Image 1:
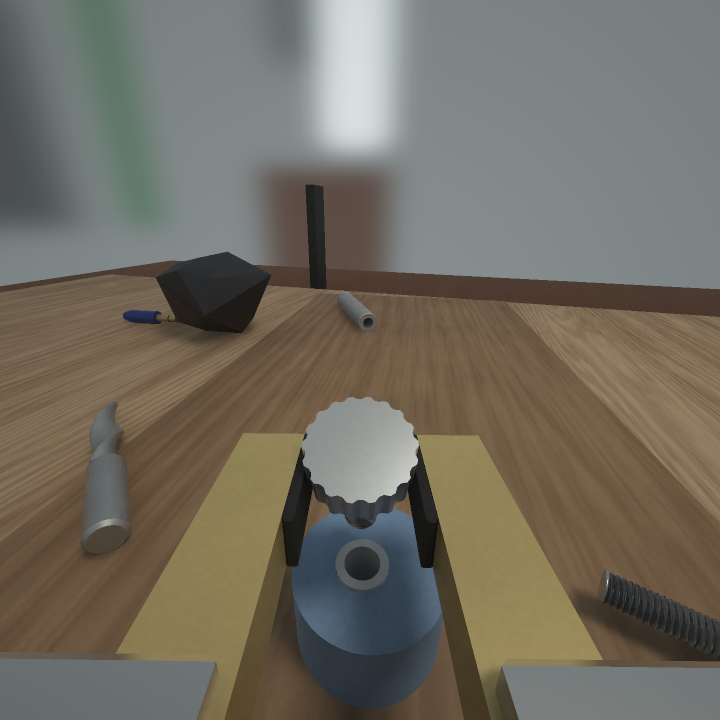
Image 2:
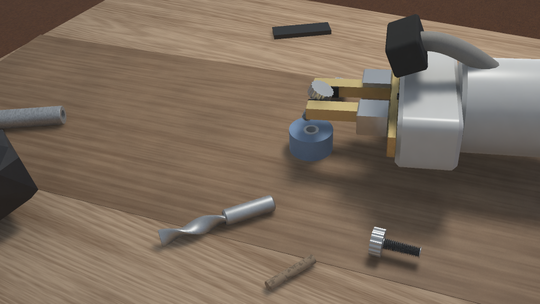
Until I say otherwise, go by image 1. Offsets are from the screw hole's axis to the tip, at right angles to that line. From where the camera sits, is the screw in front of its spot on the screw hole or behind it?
behind
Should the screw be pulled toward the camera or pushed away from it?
pulled
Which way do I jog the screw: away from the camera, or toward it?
toward
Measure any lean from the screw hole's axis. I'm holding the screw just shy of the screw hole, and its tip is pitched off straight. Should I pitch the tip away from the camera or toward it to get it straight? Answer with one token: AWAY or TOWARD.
TOWARD
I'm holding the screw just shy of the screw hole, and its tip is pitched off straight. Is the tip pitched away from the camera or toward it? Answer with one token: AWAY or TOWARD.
AWAY
